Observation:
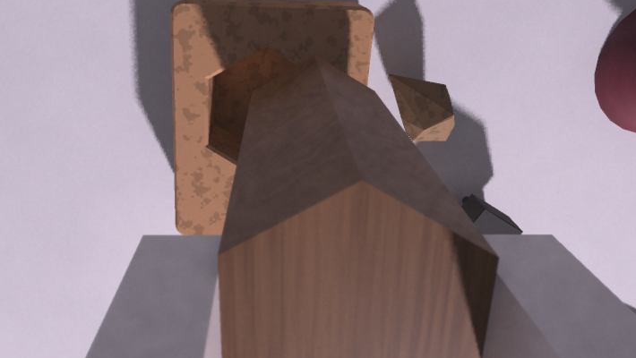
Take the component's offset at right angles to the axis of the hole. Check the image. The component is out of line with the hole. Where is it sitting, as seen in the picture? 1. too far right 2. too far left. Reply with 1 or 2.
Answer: 1
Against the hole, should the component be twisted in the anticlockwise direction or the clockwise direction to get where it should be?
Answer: clockwise
